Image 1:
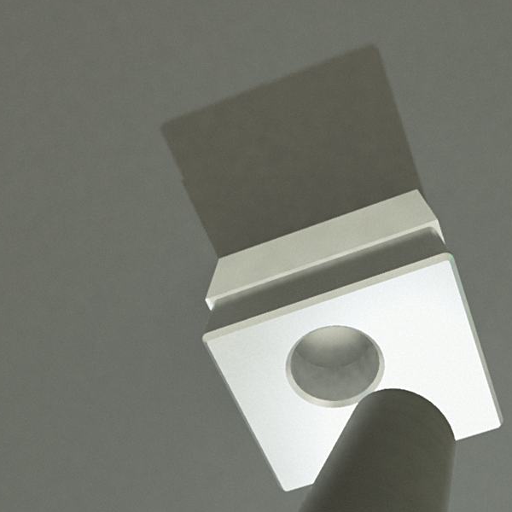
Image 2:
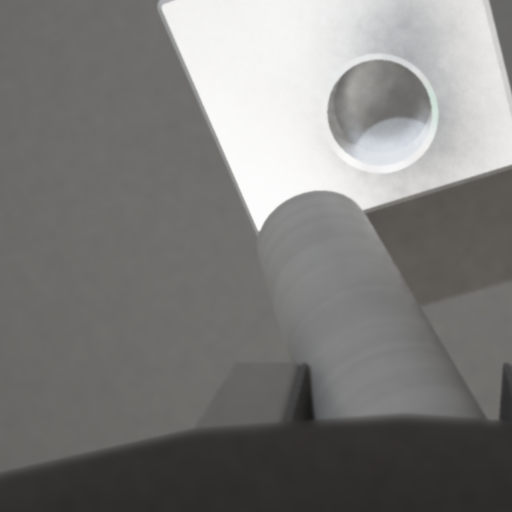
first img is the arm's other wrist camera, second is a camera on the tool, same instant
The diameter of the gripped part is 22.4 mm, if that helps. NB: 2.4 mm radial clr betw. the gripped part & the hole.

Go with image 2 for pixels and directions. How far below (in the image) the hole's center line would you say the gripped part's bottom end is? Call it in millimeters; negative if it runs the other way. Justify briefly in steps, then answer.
Tip at (314, 240), hole at (379, 115)
Gap along the axis ≈ 45.5 mm
Pushed straight in, it lands at (338, 179)
Its miss has a component of 64.1 px down in the image
Scale that way ≈ 3.82 px/mm
Offset = 64.1 / 3.82 = 16.8 mm
Answer: +16.8

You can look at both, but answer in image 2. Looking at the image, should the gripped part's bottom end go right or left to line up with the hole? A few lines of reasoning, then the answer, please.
Tip at (314, 240), hole at (379, 115)
Gap along the axis ≈ 45.5 mm
Pushed straight in, it lands at (338, 179)
Its miss has a component of 43.0 px left
Scale that way ≈ 3.84 px/mm
Offset = 43.0 / 3.84 = 11.2 mm
Answer: Right

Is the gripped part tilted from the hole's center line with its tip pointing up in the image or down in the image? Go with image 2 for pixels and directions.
Up

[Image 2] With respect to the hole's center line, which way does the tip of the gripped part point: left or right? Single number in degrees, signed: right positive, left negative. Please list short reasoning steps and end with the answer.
Tip at (314, 240)
30 mm back along its center line: (359, 342)
If it were straight, that would be at (286, 311)
The difference has a component of 68.4 px right
At about 6.47 px/mm, that's 68.4 / 6.47 = 10.6 mm
Its rear end leans asin(10.6 / 30) = 21° that way, so its tip points left
Answer: -21
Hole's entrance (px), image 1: (335, 368)
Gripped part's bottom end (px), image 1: (400, 440)
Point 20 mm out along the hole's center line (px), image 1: (340, 417)
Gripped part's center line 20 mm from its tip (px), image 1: (378, 504)
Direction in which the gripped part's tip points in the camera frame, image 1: [0.34, -0.10, 0.94]
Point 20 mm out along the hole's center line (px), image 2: (375, 130)
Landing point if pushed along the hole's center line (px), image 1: (372, 317)
